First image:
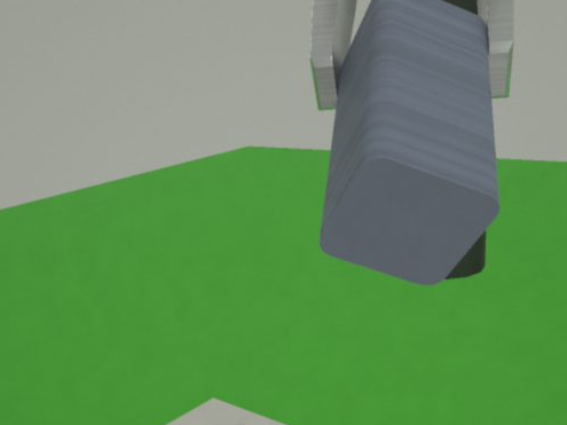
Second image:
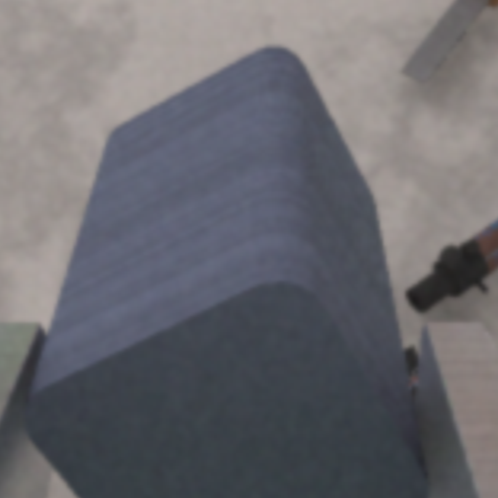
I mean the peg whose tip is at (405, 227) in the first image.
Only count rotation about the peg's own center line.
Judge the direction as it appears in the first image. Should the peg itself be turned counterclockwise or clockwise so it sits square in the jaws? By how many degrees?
29° counterclockwise

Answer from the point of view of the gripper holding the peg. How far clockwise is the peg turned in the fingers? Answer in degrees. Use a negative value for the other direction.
-29

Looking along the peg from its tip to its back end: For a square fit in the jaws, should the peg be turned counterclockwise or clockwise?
Counterclockwise

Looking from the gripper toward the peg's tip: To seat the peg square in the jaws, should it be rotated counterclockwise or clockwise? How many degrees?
29° clockwise
